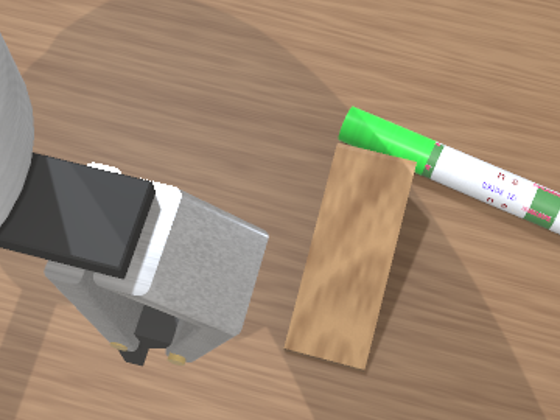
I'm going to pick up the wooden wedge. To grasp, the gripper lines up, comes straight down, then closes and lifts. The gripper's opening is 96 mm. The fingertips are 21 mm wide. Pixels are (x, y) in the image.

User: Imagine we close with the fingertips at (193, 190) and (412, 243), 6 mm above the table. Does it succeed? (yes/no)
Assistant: yes
